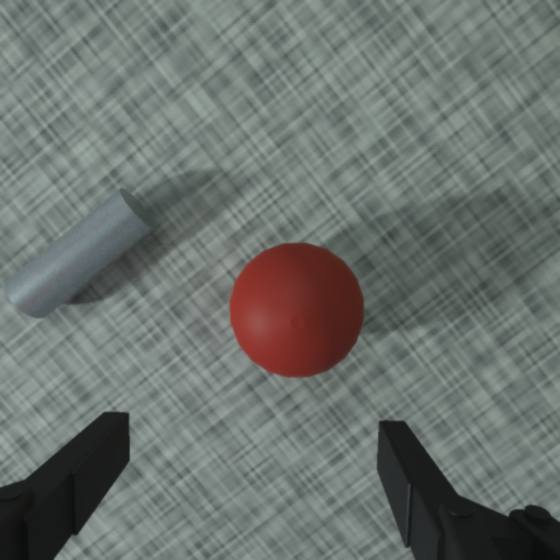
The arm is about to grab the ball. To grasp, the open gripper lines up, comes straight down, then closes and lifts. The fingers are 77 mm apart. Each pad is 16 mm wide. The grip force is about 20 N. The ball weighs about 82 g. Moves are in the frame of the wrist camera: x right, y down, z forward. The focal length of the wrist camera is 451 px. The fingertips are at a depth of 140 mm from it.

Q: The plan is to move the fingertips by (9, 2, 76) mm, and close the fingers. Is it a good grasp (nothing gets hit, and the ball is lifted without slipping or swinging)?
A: No

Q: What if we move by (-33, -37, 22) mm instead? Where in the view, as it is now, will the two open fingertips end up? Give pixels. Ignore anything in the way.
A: (60, 314) and (272, 320)

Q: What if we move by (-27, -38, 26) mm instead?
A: (80, 309) and (289, 315)
